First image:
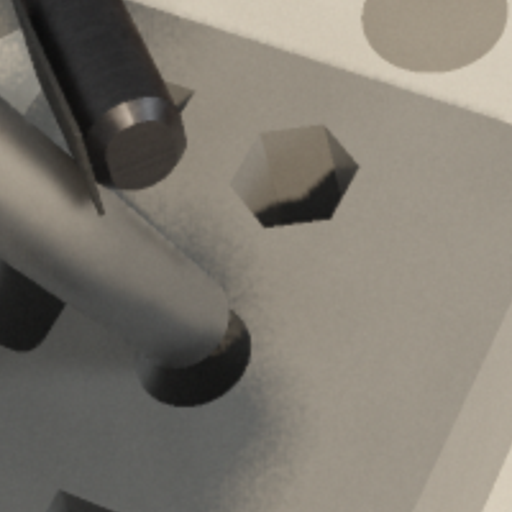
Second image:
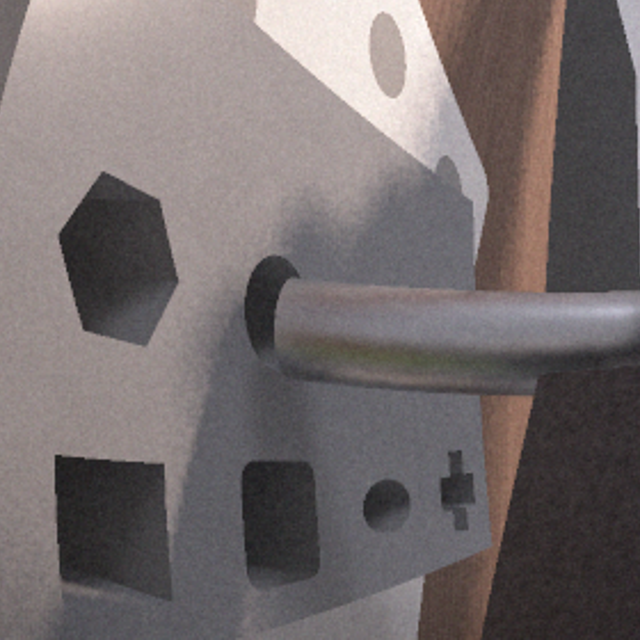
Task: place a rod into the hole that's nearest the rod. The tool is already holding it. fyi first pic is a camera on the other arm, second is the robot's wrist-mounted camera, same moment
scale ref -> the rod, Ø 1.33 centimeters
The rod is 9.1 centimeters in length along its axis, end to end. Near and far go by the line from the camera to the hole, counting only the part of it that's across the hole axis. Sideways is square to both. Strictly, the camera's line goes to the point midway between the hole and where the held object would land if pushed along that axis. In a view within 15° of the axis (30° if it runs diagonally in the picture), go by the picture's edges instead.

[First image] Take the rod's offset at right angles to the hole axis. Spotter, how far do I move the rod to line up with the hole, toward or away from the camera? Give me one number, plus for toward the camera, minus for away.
+3.3 mm

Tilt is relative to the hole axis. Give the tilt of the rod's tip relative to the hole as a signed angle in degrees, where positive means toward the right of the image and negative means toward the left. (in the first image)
+12°

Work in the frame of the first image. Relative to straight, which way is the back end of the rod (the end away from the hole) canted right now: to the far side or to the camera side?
Camera side

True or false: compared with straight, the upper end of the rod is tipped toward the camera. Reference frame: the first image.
True

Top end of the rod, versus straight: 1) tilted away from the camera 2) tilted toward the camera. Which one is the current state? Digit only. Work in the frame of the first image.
2
